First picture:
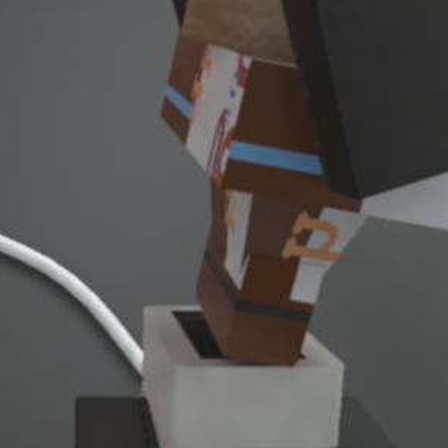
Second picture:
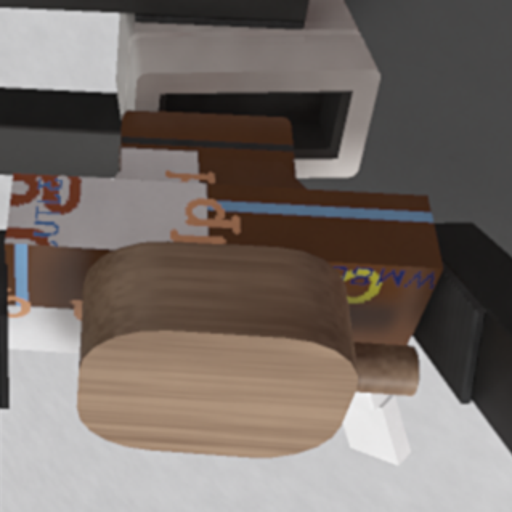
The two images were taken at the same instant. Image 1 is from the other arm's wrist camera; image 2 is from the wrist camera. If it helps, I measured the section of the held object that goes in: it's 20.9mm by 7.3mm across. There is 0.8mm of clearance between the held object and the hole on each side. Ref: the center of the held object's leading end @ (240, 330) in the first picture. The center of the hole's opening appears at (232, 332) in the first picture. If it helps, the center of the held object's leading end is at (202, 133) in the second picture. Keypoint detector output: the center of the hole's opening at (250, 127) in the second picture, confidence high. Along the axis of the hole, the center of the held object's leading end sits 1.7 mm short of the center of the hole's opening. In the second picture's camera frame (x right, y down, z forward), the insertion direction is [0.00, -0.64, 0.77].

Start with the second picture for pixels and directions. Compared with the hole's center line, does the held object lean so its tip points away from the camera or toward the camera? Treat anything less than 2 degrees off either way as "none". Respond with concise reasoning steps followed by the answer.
If it were straight, the held object would be seen about 37° from end-on
It's seen about 46° from end-on
Its tail end leans 46 - 37 = 9° away from the camera, so its tip points toward the camera
Answer: toward
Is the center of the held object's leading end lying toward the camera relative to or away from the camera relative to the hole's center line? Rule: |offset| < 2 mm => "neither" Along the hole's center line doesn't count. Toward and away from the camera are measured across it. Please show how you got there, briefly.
The second picture: tip at (202, 133), hole at (250, 127)
The first picture: tip at (240, 330), hole at (232, 332)
Let g be the gap along the axis, d the offset away from the second picture's camera, and s the offset to the right in the second picture
s ≈ -6.1 mm
In the second picture it looks -1.1 mm out along the axis: 0.61 g + 0.79 d + 0.03 s = -1.1
In the first picture it looks 0.3 mm out along the axis: 0.98 g + 0.11 d + 0.19 s = 0.3
Solving: g = 1.8 mm, d = -2.5 mm
Answer: toward
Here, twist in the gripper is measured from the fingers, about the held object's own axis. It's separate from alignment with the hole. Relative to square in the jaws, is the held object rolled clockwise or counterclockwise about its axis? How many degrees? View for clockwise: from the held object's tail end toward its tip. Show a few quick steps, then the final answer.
Across its tip, its midline runs from (125, 129) to (280, 136)
Square in the fingers, that would run from (125, 128) to (280, 137)
So it's rolled about 1° counterclockwise
Answer: counterclockwise, 1 degree
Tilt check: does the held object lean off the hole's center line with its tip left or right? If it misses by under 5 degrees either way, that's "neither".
right
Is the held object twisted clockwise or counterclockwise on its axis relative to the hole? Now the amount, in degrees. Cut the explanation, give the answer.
0 degrees
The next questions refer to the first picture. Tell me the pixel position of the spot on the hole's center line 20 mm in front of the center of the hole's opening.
(241, 151)
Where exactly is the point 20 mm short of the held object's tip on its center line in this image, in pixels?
(289, 142)
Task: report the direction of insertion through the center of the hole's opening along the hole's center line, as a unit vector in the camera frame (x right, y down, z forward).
[0.00, 0.96, 0.27]
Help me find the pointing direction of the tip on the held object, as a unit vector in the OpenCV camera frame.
[-0.18, 0.92, 0.36]
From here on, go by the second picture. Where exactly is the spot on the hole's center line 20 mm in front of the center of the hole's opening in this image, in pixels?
(281, 227)
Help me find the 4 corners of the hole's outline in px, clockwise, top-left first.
(167, 99), (343, 97), (331, 153), (161, 155)
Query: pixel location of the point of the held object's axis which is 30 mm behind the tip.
(209, 326)
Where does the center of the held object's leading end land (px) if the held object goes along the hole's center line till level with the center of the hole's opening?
(200, 125)
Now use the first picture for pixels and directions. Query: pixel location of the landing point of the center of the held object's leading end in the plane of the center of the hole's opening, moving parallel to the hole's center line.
(239, 346)
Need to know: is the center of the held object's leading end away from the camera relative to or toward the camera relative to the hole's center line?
toward
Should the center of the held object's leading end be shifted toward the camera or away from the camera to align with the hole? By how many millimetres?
away, 6.5 mm
